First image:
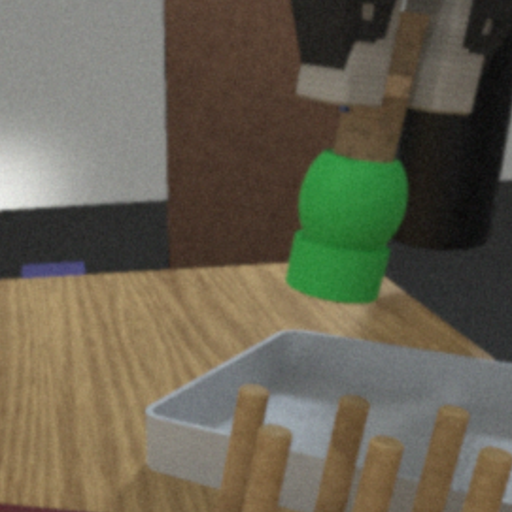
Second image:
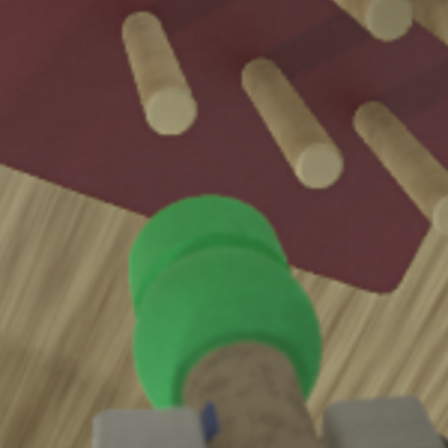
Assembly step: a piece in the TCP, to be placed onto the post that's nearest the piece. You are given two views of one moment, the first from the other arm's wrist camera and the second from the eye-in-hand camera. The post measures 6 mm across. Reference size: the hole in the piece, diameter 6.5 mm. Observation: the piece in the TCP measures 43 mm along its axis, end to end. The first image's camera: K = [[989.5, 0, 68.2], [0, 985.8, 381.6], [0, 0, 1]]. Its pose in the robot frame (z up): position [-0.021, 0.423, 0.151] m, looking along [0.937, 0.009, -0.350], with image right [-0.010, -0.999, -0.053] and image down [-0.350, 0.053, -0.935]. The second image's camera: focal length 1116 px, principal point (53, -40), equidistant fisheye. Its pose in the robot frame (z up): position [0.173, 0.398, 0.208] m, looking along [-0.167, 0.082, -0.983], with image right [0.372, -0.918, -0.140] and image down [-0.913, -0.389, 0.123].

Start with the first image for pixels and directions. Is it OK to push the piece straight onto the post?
Not yet. Move the piece 4.1 mm left and 4.8 mm away from the camera. Then slide it straight on.
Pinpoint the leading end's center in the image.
(330, 289)
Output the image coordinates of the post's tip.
(276, 429)
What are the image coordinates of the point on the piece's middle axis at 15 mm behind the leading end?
(352, 198)
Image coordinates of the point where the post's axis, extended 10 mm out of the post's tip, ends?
(287, 377)
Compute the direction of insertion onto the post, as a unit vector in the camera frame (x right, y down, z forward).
[-0.11, 0.93, 0.35]
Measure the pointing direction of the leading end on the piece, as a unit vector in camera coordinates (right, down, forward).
[-0.13, 0.92, 0.38]
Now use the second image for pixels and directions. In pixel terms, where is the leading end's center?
(203, 263)
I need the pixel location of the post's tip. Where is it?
(171, 112)
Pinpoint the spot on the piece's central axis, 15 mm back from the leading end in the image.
(227, 345)
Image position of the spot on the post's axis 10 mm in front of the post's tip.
(182, 141)
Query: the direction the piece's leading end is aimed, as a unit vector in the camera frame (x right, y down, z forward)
[-0.01, -0.22, 0.97]
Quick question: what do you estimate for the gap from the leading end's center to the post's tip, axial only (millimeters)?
27.7
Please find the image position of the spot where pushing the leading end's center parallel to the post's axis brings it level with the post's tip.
(171, 162)
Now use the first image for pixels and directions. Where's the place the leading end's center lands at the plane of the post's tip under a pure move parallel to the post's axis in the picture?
(297, 444)
